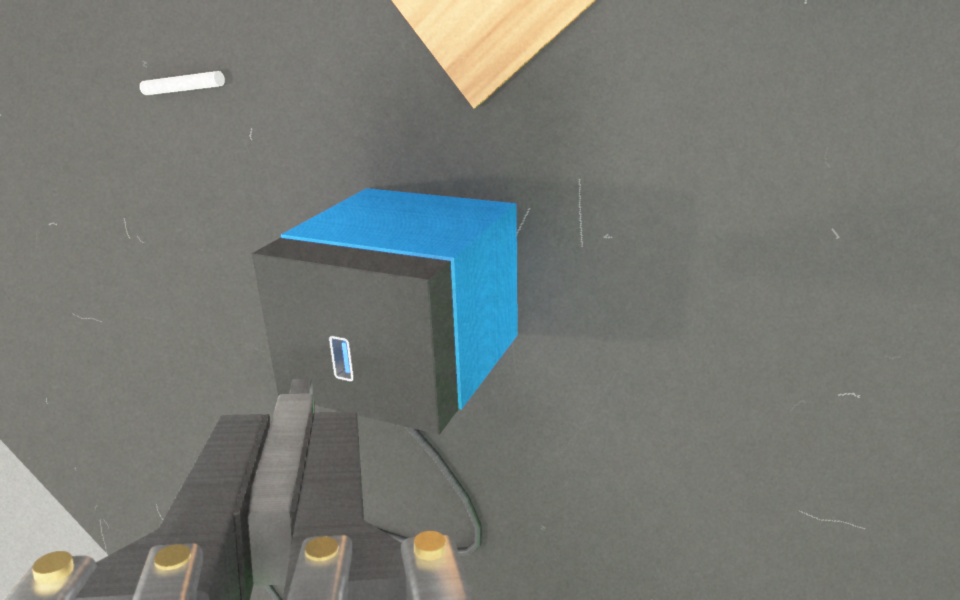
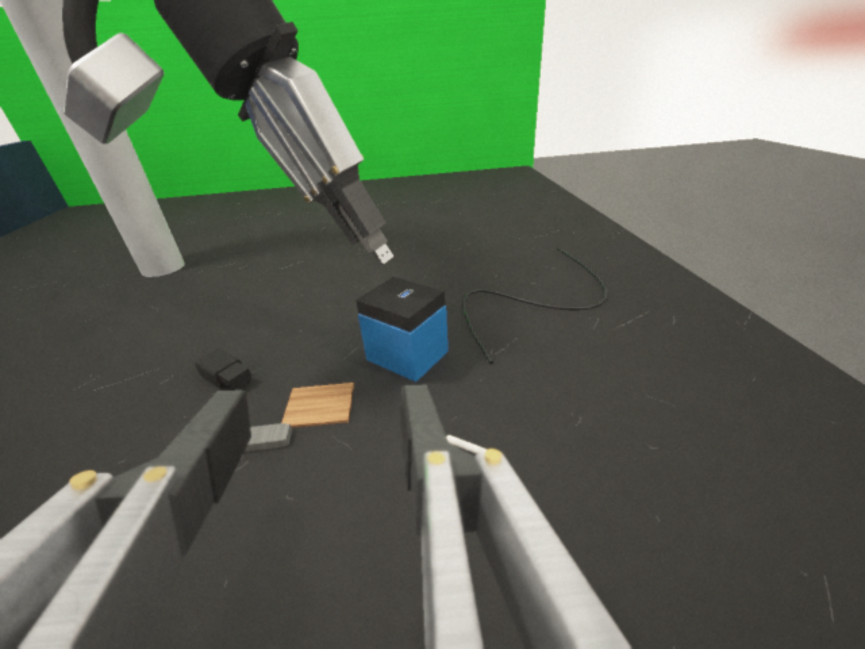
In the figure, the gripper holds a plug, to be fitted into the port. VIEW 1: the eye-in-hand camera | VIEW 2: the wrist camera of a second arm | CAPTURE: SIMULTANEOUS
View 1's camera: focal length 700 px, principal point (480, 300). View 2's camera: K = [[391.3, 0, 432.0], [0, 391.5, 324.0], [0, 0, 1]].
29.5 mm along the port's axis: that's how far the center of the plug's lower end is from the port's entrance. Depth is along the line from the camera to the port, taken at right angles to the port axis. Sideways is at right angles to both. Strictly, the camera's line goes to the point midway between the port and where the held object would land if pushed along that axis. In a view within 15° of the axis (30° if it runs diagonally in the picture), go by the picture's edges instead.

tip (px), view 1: (303, 401)
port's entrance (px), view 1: (341, 358)
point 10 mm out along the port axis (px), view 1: (321, 376)
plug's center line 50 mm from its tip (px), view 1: (274, 536)
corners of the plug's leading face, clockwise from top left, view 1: (292, 378), (312, 378), (313, 423), (294, 424)
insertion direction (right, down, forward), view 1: [0.39, -0.41, 0.82]
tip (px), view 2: (387, 260)
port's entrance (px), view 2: (405, 293)
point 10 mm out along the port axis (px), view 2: (404, 282)
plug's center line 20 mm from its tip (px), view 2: (372, 238)
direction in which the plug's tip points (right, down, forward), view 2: [0.53, 0.80, 0.29]
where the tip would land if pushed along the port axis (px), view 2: (391, 294)
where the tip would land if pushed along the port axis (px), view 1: (367, 343)

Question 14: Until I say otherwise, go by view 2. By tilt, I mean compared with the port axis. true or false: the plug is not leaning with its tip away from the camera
true

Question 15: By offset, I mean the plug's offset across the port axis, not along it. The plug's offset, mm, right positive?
-11.3 mm

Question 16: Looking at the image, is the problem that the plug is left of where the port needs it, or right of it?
It's left of it.

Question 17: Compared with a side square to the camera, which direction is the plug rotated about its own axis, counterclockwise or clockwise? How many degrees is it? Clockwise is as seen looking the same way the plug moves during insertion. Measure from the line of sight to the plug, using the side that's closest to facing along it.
Can't tell exactly from this view: somewhere between 5.0° counterclockwise and 46.0° counterclockwise. I'd look again from closer, or from another side.

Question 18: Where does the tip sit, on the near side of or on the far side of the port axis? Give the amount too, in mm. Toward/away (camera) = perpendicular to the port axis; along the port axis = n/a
far side, 1.5 mm

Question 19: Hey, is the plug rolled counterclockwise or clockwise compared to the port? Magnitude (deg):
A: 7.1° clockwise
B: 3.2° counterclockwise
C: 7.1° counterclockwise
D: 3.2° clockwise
D

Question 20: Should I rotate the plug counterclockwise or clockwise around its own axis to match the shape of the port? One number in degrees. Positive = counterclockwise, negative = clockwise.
+3.2

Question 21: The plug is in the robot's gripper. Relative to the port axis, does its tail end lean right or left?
left

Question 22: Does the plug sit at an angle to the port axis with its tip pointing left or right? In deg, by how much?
right, 26.9°
